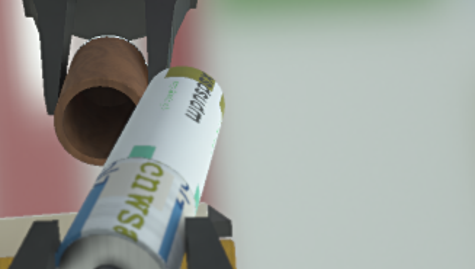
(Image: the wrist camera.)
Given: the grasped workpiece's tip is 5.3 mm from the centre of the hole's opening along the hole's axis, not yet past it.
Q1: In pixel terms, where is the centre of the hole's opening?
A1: (101, 123)
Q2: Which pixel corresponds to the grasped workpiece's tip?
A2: (184, 102)
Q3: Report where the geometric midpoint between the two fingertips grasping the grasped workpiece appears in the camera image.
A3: (121, 231)
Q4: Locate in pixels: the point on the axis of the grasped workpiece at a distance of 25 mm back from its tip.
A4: (165, 149)
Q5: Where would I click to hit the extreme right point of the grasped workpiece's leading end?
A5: (225, 106)
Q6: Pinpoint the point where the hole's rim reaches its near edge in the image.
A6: (100, 86)
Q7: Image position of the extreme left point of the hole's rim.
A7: (62, 123)
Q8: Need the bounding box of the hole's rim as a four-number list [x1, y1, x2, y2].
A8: [62, 86, 140, 158]
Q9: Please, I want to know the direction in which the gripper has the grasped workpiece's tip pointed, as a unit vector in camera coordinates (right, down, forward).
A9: [0.27, -0.46, 0.85]
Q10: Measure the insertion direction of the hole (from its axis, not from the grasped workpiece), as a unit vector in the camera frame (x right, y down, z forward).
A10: [0.03, -0.38, 0.92]
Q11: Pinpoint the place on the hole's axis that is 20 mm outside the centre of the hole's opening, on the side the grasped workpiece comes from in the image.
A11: (97, 154)
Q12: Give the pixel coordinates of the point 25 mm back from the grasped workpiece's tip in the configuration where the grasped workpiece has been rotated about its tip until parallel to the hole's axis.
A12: (192, 141)
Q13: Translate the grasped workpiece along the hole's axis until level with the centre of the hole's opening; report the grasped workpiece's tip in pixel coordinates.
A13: (183, 95)
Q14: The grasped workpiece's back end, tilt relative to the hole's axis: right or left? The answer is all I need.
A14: Left
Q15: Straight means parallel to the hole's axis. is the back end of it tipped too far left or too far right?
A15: left
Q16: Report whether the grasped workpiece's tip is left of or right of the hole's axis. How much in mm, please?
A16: 22.3 mm right
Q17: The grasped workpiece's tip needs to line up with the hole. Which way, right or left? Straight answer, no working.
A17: Left
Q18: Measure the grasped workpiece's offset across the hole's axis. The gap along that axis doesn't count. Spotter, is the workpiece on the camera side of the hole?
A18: Yes
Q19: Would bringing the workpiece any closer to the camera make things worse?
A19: Yes
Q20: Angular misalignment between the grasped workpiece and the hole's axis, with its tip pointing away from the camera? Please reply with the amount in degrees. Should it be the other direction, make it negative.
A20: -5
